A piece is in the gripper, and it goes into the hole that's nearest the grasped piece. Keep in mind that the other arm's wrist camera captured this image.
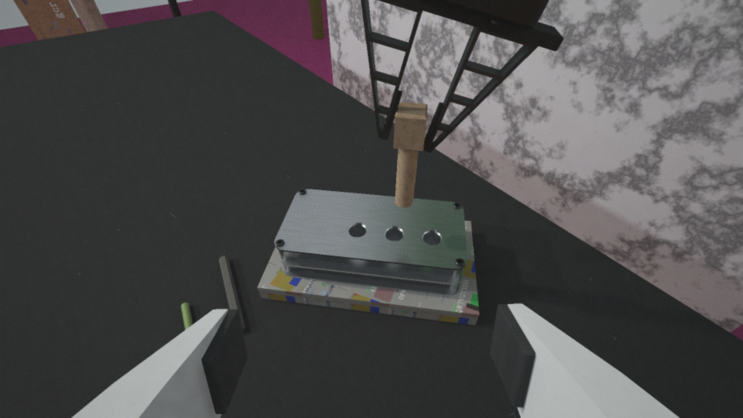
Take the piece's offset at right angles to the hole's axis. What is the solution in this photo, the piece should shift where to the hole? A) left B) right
A
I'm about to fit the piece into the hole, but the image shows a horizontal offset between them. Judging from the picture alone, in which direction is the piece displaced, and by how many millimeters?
Right, 5 mm.
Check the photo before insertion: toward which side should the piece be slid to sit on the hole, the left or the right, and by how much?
The left, 5 mm
